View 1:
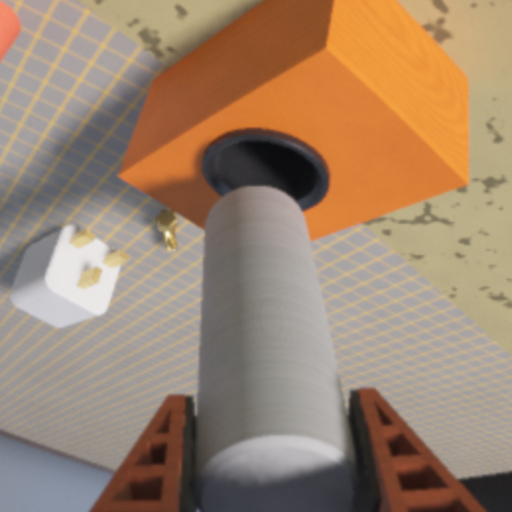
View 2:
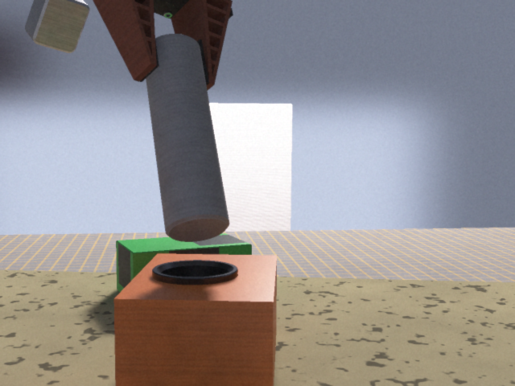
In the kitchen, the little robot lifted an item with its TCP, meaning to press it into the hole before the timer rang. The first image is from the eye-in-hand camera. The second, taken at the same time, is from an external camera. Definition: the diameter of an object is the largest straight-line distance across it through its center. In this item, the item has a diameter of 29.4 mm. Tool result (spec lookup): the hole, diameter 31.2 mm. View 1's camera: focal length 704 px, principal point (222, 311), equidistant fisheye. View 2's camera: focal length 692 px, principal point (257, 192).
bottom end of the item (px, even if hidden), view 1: (255, 229)
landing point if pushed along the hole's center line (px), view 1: (265, 182)
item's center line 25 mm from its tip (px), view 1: (259, 274)
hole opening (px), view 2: (195, 268)
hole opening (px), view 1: (264, 178)
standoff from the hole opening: 18 mm
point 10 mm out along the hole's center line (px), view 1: (258, 204)
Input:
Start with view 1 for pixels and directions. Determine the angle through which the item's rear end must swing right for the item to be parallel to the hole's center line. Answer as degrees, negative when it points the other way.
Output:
-8.0
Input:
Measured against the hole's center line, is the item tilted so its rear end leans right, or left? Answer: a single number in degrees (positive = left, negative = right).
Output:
-8.0
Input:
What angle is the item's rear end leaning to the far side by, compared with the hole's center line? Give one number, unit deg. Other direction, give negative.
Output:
-31.4
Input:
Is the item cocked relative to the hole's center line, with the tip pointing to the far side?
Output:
yes
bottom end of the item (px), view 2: (198, 230)
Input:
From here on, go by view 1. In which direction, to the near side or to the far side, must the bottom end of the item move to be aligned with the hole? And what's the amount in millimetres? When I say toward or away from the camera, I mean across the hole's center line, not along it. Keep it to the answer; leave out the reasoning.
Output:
2 mm to the near side
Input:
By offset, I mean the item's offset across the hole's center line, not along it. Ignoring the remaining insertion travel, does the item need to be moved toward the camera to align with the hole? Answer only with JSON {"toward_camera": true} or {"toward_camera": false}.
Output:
{"toward_camera": true}
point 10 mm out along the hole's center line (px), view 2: (195, 246)
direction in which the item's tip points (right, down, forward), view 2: [0.17, 0.90, -0.41]
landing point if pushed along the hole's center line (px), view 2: (198, 268)
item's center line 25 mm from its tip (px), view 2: (190, 181)
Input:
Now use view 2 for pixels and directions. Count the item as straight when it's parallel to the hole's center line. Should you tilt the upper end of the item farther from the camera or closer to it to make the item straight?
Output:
closer
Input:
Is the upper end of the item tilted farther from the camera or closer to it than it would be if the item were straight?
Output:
farther
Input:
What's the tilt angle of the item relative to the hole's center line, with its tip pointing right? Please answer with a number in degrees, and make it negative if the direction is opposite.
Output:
7.6
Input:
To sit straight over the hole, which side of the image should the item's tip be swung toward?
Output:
Left
